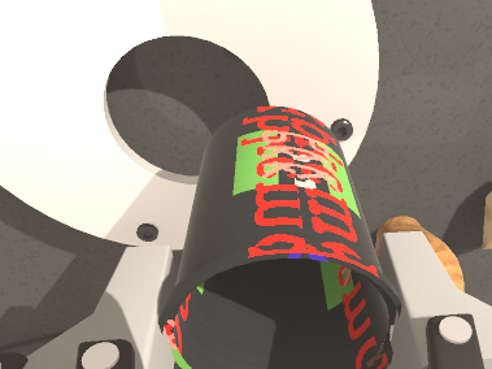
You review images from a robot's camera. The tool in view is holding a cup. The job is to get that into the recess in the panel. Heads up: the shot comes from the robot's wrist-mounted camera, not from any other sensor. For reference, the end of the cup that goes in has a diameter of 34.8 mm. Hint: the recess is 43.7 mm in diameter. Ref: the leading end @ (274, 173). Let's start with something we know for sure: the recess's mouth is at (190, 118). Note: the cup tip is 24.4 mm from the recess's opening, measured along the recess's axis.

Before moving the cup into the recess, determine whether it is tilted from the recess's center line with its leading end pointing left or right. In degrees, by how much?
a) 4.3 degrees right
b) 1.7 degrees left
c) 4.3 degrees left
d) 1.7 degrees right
d
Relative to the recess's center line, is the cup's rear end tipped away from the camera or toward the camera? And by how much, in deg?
Toward, 1.4 degrees
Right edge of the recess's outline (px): (270, 123)
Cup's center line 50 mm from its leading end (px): (284, 334)
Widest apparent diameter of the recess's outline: 171 px
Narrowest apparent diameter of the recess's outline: 144 px
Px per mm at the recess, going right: 3.8
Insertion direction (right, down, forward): [-0.14, -0.68, 0.71]
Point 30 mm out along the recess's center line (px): (182, 182)
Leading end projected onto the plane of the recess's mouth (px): (269, 123)
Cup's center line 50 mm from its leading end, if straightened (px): (292, 338)
